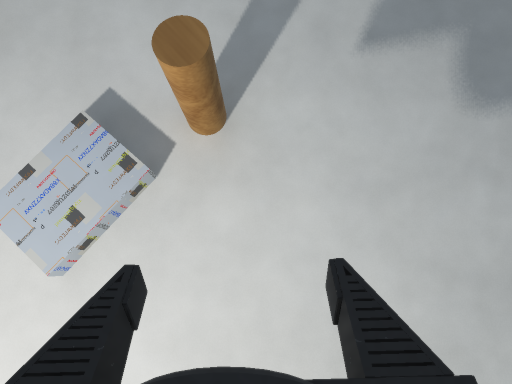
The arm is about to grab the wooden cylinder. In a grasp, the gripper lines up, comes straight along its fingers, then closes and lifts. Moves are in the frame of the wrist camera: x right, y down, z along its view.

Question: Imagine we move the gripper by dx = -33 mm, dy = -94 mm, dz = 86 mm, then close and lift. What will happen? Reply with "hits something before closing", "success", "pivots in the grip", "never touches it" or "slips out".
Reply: success

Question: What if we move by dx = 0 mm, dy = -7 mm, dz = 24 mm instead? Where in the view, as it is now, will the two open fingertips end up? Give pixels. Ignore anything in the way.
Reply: [160, 250] and [316, 246]

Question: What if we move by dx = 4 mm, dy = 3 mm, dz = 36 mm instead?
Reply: [174, 266] and [320, 262]

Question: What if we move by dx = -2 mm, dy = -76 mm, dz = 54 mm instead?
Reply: [171, 110] and [303, 105]

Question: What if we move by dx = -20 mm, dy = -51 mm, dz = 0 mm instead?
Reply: [92, 144] and [275, 139]

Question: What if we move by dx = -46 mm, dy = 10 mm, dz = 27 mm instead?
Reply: [61, 287] and [214, 282]

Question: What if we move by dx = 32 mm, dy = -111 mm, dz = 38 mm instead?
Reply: [233, 32] and [377, 27]

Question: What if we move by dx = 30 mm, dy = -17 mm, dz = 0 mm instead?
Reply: [223, 234] and [406, 229]

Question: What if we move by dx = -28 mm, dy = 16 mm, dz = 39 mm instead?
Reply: [109, 292] and [253, 287]
